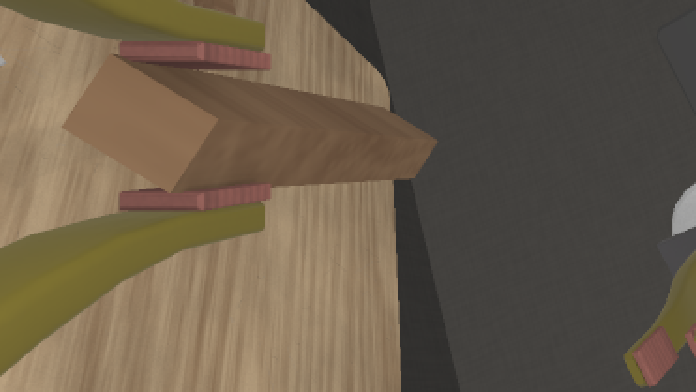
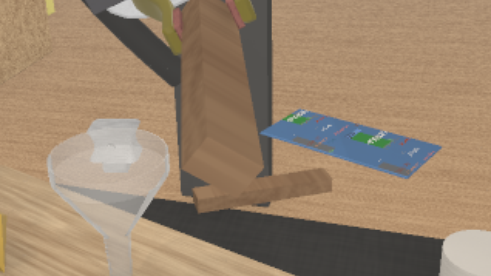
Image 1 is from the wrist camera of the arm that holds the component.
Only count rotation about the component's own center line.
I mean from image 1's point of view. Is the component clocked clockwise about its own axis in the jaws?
Yes
